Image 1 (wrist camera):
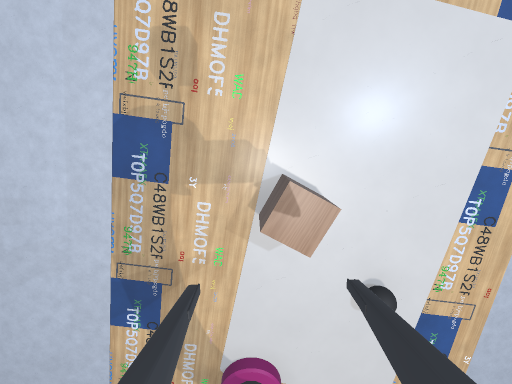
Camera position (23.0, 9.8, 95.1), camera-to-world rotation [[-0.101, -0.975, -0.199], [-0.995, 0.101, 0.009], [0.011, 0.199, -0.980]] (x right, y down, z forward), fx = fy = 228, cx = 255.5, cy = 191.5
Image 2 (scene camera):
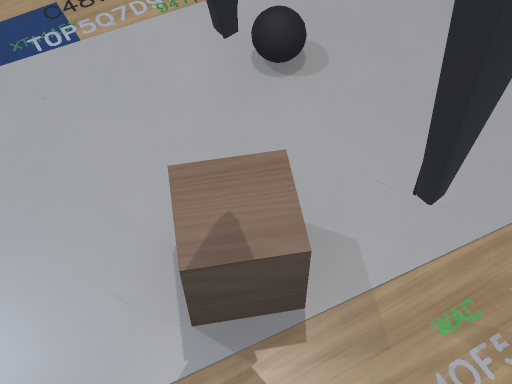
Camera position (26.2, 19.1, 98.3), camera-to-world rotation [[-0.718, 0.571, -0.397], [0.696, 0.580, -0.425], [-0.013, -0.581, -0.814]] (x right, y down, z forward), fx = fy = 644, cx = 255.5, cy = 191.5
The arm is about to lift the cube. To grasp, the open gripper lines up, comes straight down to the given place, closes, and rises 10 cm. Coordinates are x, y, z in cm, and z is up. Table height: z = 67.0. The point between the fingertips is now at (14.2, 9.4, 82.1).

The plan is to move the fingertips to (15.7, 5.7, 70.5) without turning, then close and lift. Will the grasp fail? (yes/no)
no

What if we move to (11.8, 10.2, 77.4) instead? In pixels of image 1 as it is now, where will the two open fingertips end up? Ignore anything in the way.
(208, 280) and (316, 277)

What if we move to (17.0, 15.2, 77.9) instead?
(134, 232) and (252, 228)

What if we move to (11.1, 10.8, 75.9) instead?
(205, 279) and (305, 275)

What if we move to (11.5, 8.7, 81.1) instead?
(220, 313) and (352, 308)
